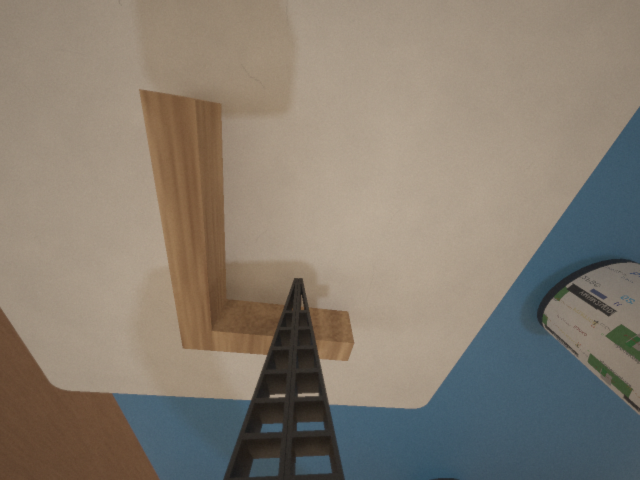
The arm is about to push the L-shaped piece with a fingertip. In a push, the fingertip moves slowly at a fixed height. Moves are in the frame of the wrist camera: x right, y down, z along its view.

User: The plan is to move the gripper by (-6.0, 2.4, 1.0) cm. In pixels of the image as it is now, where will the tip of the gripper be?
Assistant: (215, 314)

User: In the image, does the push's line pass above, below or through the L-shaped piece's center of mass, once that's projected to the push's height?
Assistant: Below it

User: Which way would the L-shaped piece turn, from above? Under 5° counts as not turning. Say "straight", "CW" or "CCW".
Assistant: CW

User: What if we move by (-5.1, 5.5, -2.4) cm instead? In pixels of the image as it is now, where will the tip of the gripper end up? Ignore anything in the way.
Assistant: (203, 390)

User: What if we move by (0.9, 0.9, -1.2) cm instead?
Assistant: (312, 303)
